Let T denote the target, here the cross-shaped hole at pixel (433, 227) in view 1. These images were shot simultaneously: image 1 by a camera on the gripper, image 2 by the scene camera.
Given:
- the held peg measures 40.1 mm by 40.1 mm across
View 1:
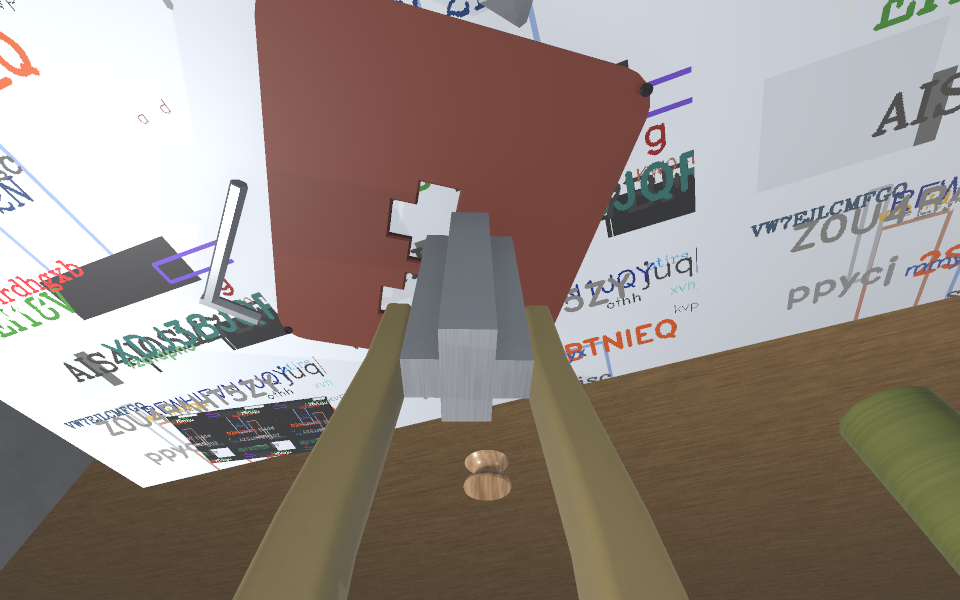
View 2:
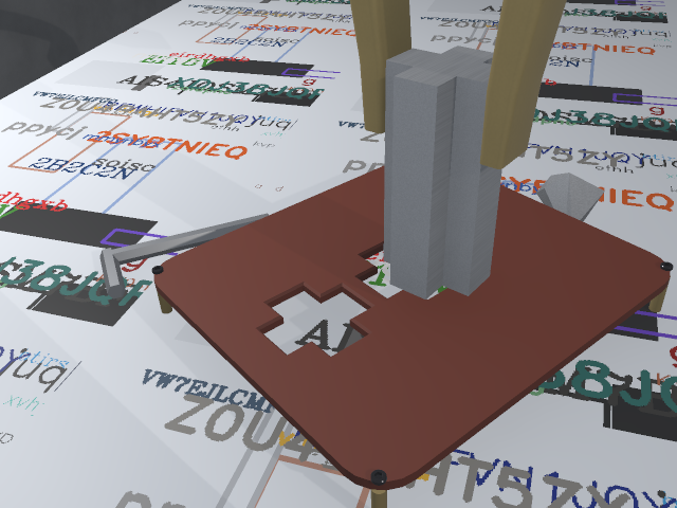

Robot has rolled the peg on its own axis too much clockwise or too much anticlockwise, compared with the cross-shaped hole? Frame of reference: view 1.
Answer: anticlockwise

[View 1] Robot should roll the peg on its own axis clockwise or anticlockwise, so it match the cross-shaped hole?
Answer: clockwise

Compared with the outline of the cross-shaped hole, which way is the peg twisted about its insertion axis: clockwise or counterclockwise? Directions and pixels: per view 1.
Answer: It's twisted counterclockwise.

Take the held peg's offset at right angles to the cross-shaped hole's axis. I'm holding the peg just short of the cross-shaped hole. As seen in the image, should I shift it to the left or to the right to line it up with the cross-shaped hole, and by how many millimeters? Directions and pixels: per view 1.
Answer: To the left, 18.7 mm

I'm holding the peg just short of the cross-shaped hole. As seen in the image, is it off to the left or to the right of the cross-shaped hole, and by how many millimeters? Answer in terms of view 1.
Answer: To the right, 18.7 mm

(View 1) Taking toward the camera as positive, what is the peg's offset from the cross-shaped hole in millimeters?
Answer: -5.4 mm

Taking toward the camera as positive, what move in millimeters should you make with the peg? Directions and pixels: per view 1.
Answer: 5.4 mm

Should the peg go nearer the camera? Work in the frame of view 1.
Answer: Yes
